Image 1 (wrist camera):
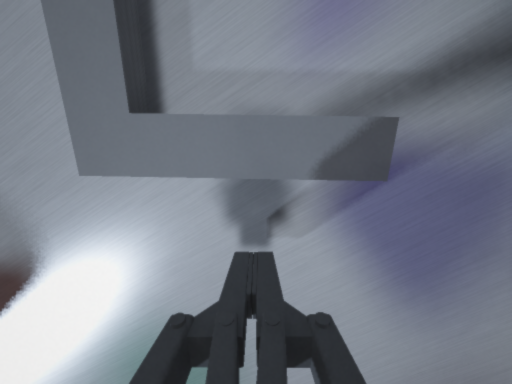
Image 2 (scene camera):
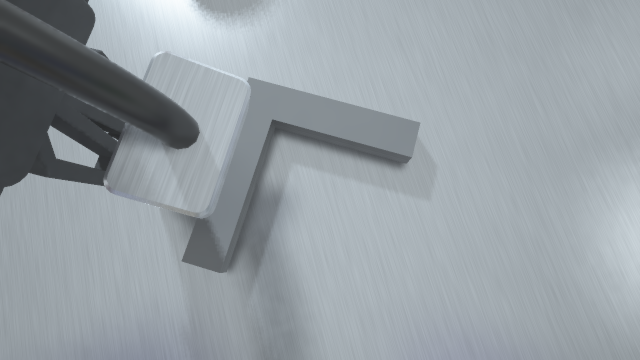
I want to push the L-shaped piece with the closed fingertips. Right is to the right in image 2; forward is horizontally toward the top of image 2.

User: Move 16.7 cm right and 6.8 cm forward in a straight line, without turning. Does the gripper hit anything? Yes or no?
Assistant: Yes
